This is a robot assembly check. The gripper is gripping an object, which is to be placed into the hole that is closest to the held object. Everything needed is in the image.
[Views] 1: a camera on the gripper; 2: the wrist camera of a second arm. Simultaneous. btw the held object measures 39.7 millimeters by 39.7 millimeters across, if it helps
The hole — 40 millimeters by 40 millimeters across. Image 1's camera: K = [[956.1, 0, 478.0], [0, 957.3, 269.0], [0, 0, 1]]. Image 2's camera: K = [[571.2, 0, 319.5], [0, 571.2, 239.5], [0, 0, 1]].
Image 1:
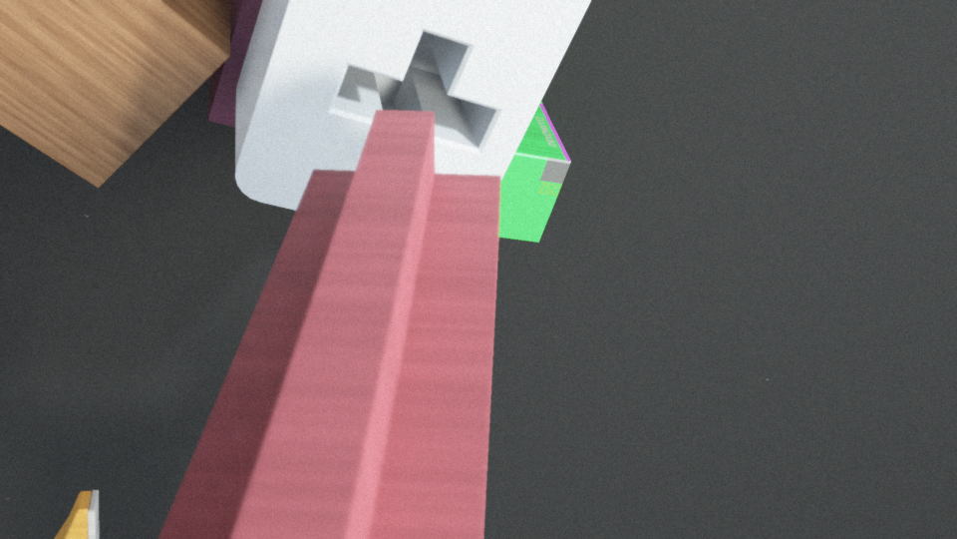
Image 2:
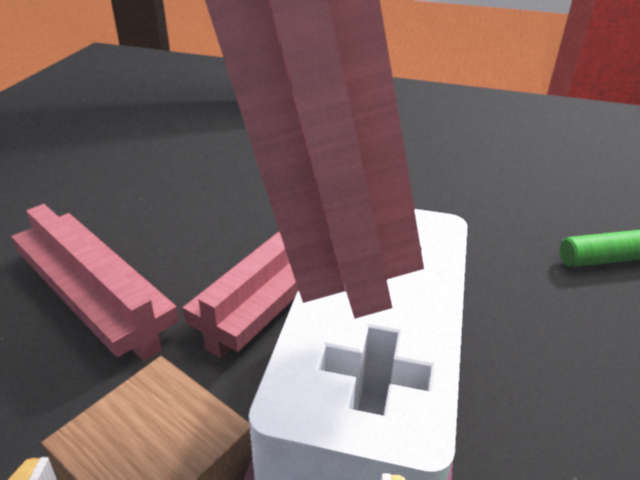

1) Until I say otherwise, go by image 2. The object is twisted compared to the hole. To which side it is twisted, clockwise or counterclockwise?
Counterclockwise
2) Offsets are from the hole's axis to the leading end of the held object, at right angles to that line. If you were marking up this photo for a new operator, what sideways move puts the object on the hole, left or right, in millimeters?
Right, 8 mm
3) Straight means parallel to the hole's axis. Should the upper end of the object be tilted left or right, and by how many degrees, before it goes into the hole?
Right, 15 degrees
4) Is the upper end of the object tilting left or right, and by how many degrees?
Left, 15 degrees
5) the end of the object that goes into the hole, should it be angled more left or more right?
left
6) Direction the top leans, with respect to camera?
Away from the camera.
